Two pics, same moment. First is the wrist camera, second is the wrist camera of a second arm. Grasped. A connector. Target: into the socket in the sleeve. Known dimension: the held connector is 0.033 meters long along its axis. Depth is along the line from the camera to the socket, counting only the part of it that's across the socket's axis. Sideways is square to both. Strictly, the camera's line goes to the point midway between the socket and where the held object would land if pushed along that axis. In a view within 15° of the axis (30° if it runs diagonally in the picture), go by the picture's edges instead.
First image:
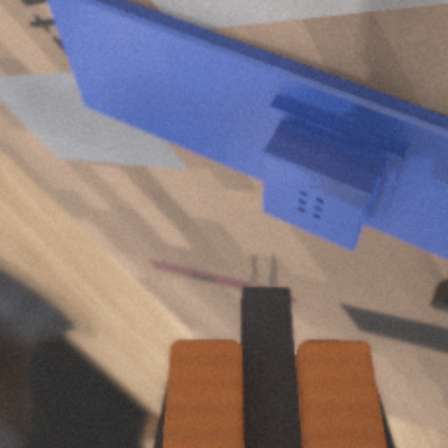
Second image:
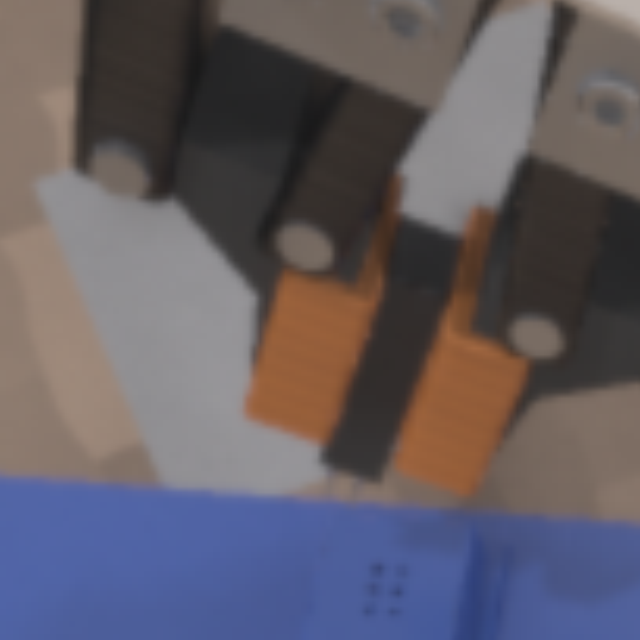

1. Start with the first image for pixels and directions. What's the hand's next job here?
Swing the connector's rear end 25 deg left and 16 deg to the far side, pivoting on its tip. Shift the connector 2 mm right and 4 mm to the far side. Then push it straight in.
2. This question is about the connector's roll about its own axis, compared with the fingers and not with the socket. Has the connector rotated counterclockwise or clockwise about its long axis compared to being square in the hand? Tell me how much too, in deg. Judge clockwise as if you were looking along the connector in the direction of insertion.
0 deg
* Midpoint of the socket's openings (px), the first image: x=310, y=205
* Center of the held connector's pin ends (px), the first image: x=262, y=267
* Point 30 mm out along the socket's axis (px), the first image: x=217, y=395
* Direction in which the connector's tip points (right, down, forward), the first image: [0.01, -0.71, 0.71]
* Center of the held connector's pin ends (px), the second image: x=343, y=480
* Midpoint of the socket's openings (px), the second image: x=385, y=589
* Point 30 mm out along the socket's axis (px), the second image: x=300, y=421
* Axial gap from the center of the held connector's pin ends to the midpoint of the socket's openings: 14 mm
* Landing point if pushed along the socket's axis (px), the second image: x=379, y=552
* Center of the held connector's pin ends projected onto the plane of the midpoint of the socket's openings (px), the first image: x=303, y=187
